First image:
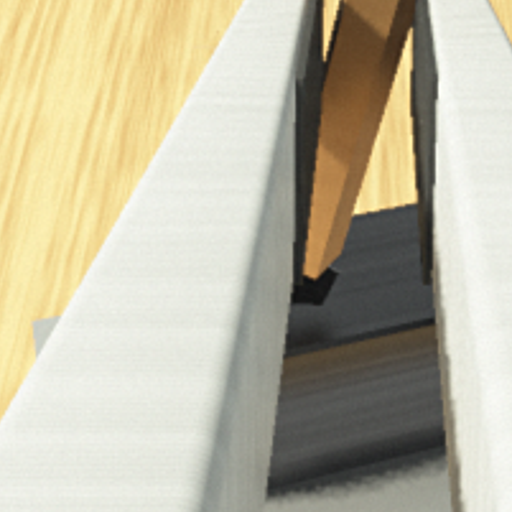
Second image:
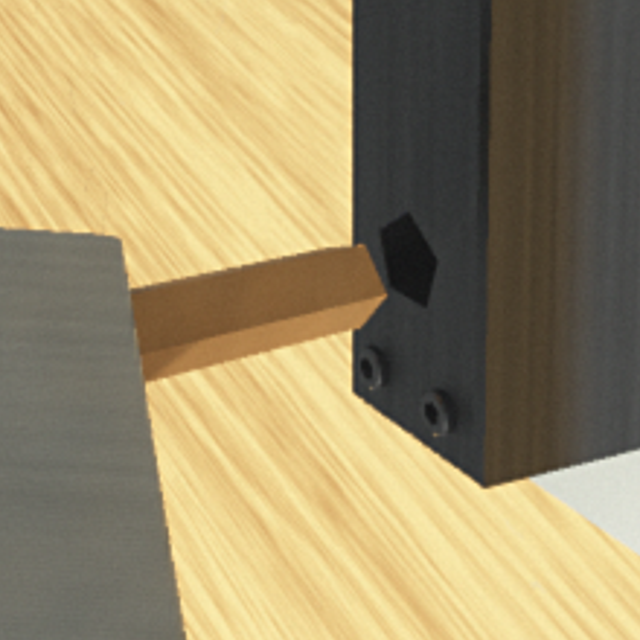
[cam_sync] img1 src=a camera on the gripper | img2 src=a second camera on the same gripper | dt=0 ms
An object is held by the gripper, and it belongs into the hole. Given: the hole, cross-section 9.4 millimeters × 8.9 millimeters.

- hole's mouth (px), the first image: (301, 280)
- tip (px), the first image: (307, 250)
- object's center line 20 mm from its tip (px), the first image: (332, 157)
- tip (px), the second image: (353, 282)
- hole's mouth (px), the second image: (407, 259)
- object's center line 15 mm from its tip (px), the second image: (240, 308)
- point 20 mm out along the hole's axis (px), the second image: (227, 294)
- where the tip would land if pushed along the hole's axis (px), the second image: (425, 268)
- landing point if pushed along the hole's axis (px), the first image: (307, 296)
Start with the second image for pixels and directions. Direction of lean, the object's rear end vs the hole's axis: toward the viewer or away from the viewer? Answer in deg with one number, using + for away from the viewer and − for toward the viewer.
-16
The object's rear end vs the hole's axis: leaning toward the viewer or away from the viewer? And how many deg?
16° toward
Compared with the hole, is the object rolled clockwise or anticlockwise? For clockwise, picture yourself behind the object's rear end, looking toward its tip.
clockwise
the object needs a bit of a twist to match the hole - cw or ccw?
ccw
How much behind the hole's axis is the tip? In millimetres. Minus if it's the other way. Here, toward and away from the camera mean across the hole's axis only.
-2.6
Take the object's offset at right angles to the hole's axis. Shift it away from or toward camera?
Away
